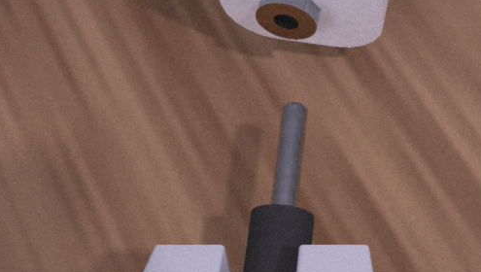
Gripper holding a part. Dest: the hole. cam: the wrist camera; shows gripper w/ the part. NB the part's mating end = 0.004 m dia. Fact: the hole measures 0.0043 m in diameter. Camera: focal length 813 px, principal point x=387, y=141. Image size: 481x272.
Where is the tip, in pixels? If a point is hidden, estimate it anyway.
x=295, y=106
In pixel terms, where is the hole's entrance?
x=286, y=21
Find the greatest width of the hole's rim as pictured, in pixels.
26 px
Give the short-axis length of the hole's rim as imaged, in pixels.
14 px
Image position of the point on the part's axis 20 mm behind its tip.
x=281, y=228
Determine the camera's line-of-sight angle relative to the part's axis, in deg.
63 degrees
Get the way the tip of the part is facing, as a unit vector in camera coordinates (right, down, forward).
[0.06, -0.91, 0.42]
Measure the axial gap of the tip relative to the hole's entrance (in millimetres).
15 mm
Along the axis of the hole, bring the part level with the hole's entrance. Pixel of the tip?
x=315, y=25
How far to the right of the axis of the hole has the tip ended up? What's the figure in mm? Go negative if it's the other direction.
5
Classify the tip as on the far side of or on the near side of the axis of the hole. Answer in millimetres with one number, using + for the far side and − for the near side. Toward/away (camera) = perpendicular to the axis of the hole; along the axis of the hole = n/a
-1
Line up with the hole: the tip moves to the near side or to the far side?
Far side
